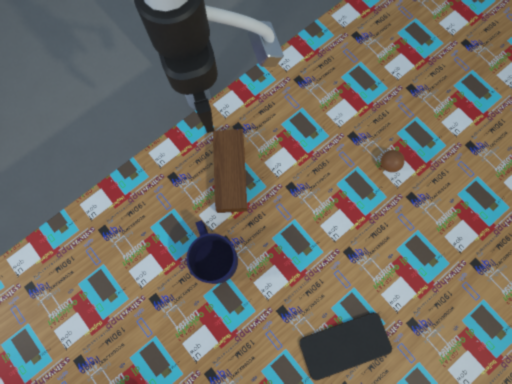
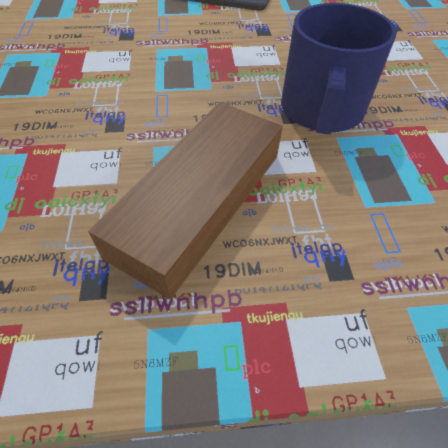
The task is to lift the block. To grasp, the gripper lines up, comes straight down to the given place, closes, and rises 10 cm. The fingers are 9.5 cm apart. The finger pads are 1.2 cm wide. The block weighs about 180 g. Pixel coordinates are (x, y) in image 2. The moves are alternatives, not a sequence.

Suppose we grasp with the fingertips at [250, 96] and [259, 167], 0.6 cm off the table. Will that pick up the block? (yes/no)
no

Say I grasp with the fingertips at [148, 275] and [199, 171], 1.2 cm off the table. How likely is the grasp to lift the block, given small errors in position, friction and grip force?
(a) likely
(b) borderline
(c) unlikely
c

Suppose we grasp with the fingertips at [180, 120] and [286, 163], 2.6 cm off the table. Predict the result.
It's held firmly, and lifts cleanly.

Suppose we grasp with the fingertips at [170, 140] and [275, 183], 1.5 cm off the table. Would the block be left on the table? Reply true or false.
false

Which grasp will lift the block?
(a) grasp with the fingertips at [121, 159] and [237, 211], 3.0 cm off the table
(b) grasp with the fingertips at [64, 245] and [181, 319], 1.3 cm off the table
(a)

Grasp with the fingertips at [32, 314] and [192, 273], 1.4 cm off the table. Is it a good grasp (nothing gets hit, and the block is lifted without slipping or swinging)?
No

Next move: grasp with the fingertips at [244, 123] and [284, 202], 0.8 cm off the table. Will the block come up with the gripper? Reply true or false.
false

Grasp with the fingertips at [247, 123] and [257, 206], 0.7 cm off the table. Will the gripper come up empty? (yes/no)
yes

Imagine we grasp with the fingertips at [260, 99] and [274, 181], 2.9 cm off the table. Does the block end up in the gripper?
No.

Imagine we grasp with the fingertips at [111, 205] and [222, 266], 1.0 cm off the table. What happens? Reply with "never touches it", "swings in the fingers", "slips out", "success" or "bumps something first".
success

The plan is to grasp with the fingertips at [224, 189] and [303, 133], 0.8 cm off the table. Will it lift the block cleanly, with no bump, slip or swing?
No.
